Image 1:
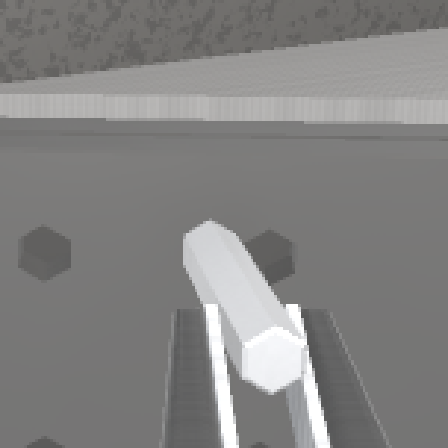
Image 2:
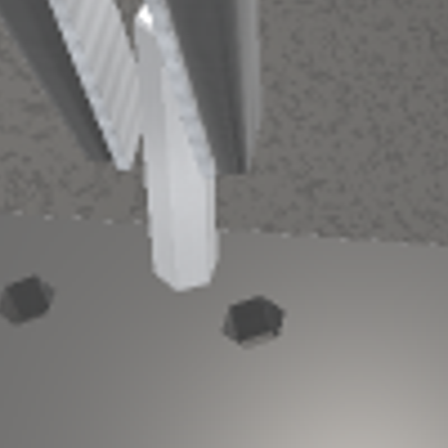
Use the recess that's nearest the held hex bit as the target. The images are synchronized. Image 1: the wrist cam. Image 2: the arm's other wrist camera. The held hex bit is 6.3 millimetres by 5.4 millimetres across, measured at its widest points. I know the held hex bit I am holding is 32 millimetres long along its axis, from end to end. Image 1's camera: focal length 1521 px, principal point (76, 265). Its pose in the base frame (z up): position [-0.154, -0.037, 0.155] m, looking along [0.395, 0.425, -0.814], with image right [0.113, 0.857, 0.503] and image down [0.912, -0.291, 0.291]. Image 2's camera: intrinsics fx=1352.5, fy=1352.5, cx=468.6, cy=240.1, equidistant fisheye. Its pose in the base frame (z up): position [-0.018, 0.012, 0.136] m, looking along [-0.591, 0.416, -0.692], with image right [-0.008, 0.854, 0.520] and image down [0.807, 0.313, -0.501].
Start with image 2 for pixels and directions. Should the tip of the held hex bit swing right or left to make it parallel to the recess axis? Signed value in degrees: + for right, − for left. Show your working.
Tip at (186, 268)
20 mm back along its center line: (177, 119)
If it were straight, that would be at (143, 119)
The difference has a component of 33.0 px right
At about 11.67 px/mm, that's 33.0 / 11.67 = 2.8 mm
Its tail end leans asin(2.8 / 20) = 8° that way, so its tip points left
=> 8
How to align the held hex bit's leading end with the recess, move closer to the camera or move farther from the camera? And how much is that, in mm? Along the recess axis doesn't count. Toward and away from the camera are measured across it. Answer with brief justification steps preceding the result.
Image 2: tip at (186, 268), recess at (253, 321)
Image 1: tip at (208, 247), recess at (269, 258)
Let g be the gap along the axis, d the offset away from image 2's camera, and s the offset to the right in image 2
s ≈ -4.9 mm
In image 2 it looks 6.6 mm out along the axis: 0.62 g + 0.78 d + 0.02 s = 6.6
In image 1 it looks -2.3 mm out along the axis: 0.34 g - 0.92 d - 0.21 s = -2.3
Solving: g = 4.3 mm, d = 5.2 mm
=> 5.2 mm closer
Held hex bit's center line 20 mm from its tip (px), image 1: (246, 313)
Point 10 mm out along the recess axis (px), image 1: (275, 290)
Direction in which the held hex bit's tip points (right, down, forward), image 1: [-0.09, -0.31, 0.95]
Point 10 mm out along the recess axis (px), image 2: (236, 255)
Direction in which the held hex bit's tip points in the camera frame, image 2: [-0.12, 0.65, 0.75]
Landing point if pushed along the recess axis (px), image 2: (194, 295)
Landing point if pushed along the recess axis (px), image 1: (207, 234)
